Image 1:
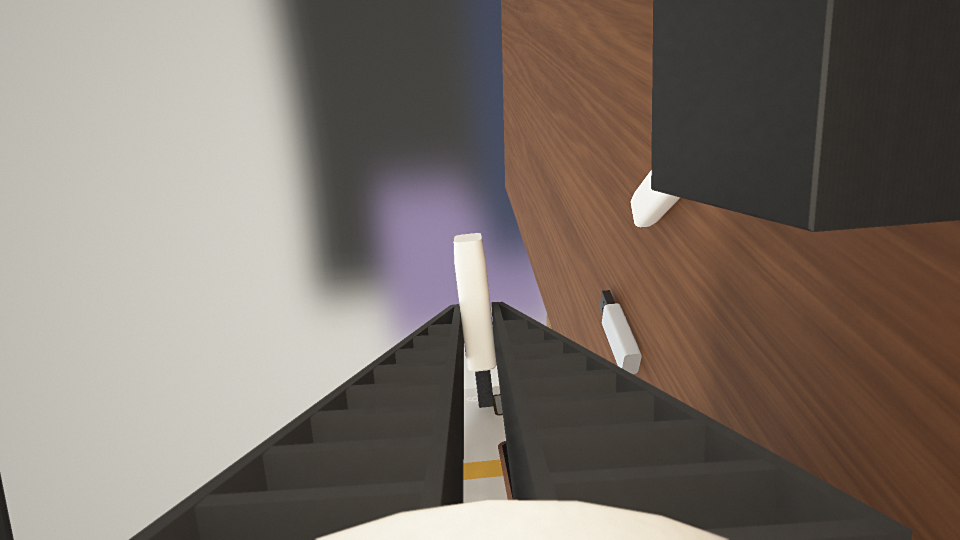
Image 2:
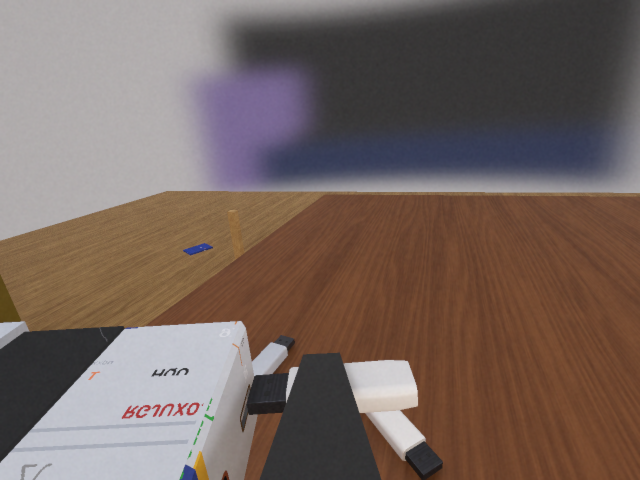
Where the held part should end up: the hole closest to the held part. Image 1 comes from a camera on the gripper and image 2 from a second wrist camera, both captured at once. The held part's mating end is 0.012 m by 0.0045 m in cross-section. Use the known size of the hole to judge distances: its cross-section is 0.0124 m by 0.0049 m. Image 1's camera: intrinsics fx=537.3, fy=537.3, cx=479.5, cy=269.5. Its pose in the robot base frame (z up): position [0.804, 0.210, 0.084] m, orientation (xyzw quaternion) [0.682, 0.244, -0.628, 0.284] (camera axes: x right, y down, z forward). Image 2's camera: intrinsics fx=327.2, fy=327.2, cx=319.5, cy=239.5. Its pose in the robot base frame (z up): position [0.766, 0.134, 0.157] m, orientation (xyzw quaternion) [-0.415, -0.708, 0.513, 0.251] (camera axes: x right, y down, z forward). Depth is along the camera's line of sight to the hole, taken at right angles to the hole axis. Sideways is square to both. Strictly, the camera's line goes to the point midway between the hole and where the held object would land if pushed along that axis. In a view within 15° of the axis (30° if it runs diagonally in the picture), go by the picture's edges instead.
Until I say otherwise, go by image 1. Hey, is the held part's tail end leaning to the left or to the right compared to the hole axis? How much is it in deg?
left, 2 degrees

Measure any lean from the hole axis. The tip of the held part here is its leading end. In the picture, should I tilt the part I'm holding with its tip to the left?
Yes

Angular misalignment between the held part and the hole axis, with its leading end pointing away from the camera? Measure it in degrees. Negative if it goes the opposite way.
+1

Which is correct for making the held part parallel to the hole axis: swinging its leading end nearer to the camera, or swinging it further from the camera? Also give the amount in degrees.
nearer, 1 degree

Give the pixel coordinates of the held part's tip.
[485, 398]

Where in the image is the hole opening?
[503, 404]

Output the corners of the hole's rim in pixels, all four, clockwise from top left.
[494, 396], [509, 394], [514, 412], [497, 414]

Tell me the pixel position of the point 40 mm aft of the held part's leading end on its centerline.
[471, 270]

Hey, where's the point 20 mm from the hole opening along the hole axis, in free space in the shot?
[499, 342]

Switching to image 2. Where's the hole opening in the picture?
[246, 407]

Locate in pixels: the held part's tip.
[251, 394]

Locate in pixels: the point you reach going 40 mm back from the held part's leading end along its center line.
[379, 384]

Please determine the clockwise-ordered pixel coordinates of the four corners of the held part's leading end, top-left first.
[254, 374], [256, 386], [248, 415], [245, 403]

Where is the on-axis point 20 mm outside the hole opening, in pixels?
[308, 403]

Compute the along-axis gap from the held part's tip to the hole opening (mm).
2.6 mm

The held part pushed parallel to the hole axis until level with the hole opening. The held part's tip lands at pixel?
[243, 394]

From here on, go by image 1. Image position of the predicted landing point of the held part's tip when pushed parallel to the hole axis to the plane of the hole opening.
[486, 406]
